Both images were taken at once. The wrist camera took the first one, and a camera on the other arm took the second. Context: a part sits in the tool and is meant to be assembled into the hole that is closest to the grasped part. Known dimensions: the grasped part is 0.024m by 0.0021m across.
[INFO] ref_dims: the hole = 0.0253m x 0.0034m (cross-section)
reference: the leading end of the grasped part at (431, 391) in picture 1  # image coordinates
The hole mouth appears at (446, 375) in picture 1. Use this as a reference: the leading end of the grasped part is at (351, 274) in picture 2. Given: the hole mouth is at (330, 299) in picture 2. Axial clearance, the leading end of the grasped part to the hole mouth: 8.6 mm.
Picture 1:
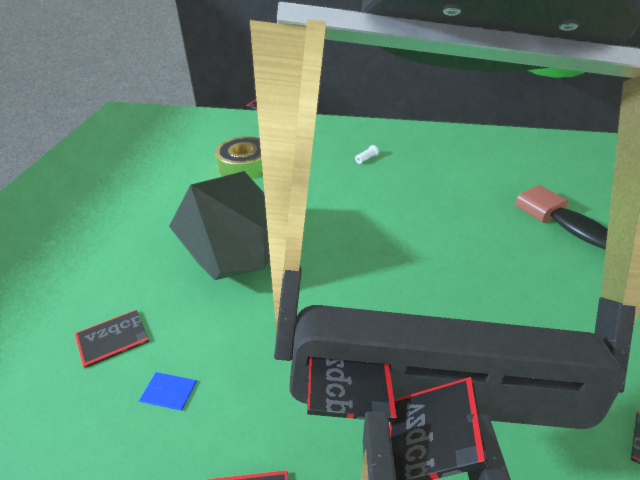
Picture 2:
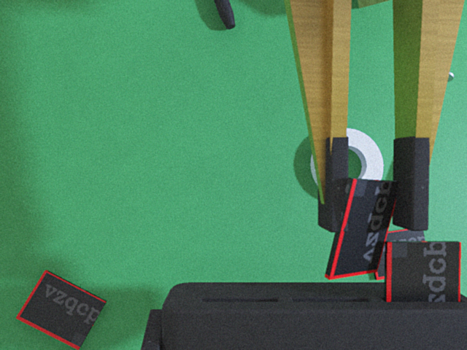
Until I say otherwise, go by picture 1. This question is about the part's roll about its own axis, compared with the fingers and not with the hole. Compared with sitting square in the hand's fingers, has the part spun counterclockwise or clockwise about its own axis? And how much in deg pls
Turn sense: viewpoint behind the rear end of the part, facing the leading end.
counterclockwise, 28°

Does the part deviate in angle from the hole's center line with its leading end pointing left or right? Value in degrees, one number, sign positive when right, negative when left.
6

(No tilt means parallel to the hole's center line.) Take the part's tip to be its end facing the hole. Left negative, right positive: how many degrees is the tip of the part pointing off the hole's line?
6°

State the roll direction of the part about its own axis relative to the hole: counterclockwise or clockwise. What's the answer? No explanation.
counterclockwise

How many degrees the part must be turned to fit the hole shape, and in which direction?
34° clockwise

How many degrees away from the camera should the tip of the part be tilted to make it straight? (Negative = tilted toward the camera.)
-12°

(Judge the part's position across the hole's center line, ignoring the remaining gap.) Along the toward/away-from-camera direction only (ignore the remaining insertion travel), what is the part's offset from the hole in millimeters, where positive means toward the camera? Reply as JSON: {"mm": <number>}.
{"mm": 4}
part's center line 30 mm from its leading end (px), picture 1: (435, 469)
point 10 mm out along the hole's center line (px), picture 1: (453, 400)
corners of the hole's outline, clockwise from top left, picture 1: (406, 366), (489, 374), (486, 383), (404, 375)
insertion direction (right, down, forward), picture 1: [0.01, -0.50, 0.87]
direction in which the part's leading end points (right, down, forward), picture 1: [0.17, -0.34, 0.92]
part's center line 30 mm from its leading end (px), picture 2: (374, 186)
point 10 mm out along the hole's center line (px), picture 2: (331, 269)
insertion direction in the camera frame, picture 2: [0.00, 1.00, 0.03]
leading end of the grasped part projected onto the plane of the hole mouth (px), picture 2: (351, 300)
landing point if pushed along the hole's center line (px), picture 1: (426, 370)
